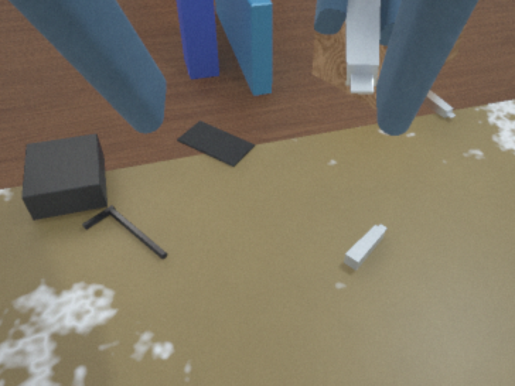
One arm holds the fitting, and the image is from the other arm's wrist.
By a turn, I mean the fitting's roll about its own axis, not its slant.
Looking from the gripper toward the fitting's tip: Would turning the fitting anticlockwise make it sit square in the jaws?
yes
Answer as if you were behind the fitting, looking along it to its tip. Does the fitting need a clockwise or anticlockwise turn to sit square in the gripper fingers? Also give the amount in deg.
14° anticlockwise
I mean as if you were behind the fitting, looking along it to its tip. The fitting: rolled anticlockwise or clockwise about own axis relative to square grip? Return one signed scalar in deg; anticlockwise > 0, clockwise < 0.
-14
